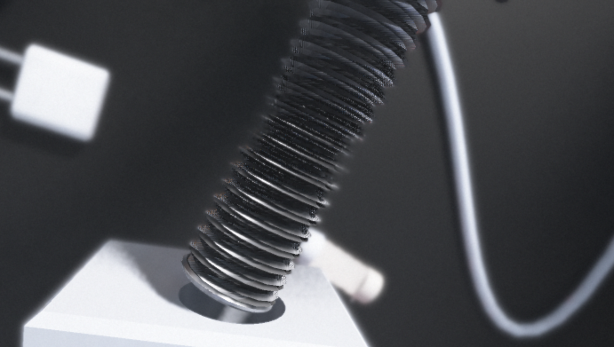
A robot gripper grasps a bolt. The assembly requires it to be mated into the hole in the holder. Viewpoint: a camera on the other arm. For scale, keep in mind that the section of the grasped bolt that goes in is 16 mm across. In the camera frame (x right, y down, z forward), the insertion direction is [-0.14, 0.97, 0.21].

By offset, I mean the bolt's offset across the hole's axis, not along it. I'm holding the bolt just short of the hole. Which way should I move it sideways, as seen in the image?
Right.
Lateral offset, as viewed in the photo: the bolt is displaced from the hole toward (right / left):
Left
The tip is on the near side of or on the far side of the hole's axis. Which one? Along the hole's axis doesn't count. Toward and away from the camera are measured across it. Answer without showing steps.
near side
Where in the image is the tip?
(226, 284)
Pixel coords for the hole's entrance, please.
(232, 299)
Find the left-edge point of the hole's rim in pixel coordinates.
(178, 291)
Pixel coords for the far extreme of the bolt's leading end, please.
(228, 269)
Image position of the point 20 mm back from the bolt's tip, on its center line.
(288, 167)
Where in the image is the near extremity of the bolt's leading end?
(222, 303)
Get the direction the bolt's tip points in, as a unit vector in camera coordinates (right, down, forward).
[-0.45, 0.87, 0.20]
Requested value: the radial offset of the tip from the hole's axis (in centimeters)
0.2
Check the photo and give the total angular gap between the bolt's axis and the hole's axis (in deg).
18.6
